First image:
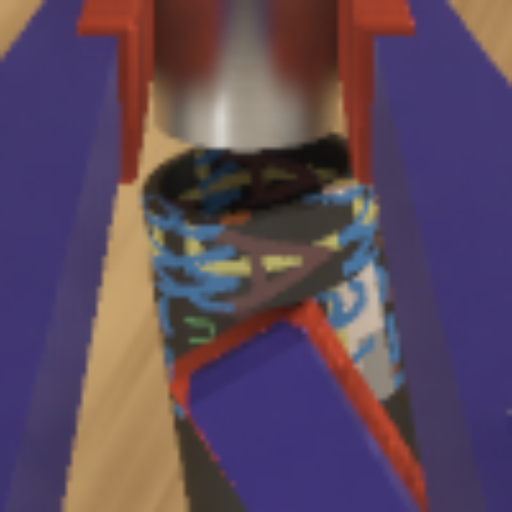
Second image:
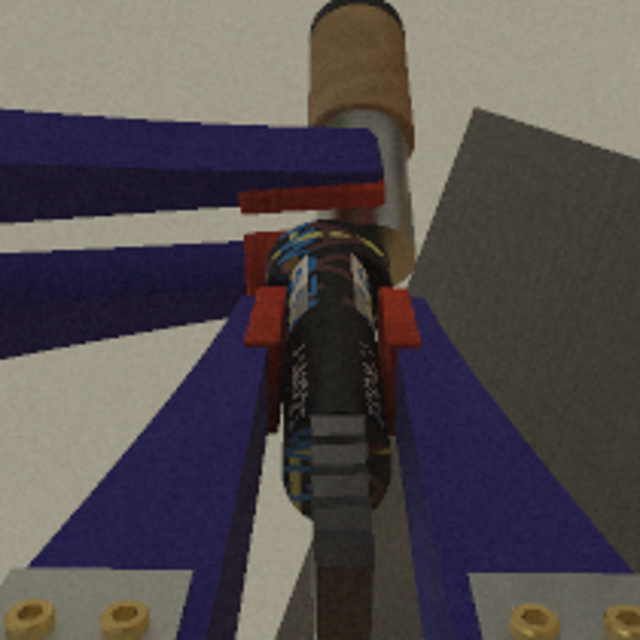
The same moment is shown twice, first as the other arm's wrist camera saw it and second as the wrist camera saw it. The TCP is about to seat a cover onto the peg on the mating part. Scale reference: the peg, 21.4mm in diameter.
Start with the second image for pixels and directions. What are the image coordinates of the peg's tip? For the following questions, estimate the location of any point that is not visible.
(365, 259)
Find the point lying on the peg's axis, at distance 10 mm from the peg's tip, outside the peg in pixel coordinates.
(366, 296)
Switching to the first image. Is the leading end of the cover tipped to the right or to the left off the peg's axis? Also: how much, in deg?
Left, 9 deg
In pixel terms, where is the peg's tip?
(245, 118)
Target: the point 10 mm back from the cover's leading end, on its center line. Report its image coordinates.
(267, 256)
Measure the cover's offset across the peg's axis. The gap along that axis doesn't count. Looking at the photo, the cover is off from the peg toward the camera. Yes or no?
Yes
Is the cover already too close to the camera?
Yes
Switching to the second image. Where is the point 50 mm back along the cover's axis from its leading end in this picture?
(336, 465)
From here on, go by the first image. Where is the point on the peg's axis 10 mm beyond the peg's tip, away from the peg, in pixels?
(245, 201)
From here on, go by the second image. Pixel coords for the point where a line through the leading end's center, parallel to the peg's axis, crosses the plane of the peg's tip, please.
(327, 256)
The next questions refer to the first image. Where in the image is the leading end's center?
(253, 171)
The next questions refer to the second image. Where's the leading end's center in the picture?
(327, 268)
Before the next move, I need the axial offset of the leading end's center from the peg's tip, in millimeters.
3.4 mm
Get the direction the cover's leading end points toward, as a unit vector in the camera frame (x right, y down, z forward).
[-0.04, -0.58, 0.82]
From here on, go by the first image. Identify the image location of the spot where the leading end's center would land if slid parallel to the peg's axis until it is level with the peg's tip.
(253, 141)
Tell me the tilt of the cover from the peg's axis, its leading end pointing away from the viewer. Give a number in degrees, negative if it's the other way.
-2
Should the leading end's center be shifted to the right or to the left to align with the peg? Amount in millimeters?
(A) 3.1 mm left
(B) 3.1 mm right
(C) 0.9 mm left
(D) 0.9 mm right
C
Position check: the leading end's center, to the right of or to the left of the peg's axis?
Right
